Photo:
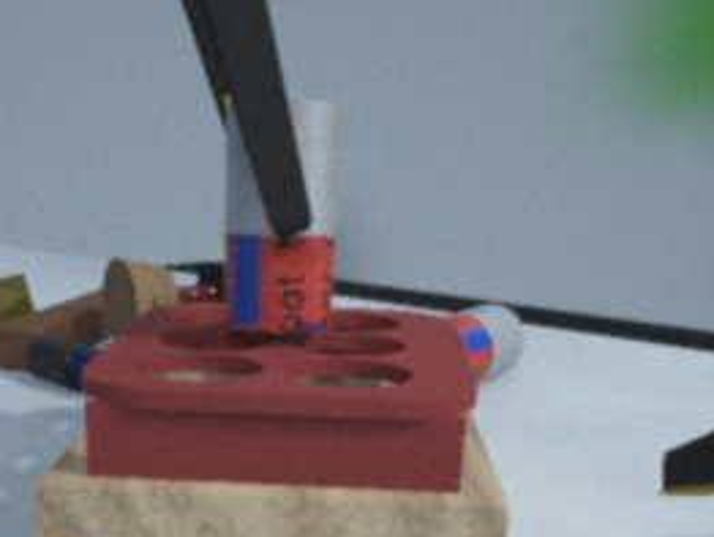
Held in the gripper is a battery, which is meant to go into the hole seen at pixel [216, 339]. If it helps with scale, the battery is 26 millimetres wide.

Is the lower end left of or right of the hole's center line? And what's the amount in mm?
14.7 mm right
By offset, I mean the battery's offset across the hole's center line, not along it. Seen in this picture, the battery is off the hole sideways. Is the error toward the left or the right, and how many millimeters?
Toward the right, 14.7 mm
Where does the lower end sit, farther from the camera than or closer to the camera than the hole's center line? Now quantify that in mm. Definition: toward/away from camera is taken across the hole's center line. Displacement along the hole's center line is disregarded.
Unclear from this view: somewhere between 0.0 mm and 15.0 mm farther. I'd look again from closer, or from another side.
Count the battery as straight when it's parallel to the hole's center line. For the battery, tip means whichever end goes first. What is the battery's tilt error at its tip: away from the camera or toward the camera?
The tip is off by 3° toward the camera.
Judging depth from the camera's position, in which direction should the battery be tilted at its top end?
Toward the camera's position
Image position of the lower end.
[277, 327]
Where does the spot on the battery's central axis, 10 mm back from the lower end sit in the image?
[278, 284]
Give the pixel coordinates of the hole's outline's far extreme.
[218, 329]
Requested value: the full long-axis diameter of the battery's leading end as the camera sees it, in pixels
106
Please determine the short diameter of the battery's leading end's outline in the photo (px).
13
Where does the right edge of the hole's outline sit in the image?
[274, 340]
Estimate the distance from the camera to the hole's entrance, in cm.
26.3 cm
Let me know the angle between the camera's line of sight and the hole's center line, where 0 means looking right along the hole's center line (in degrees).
79
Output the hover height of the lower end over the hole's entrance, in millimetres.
2.6
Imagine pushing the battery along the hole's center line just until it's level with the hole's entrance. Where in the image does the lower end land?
[277, 338]
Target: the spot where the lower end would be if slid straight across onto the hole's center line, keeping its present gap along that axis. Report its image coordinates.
[216, 328]
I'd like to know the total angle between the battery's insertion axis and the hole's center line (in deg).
3
